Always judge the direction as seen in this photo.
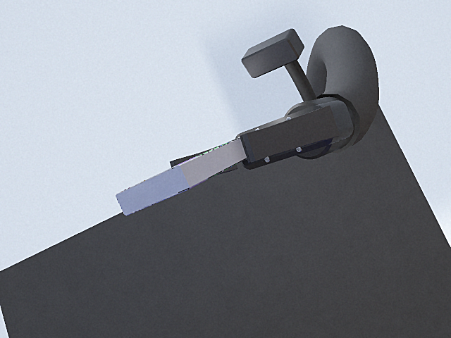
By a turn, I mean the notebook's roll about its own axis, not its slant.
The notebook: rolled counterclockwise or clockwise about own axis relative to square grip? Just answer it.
Counterclockwise

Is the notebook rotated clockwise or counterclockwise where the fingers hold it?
Counterclockwise
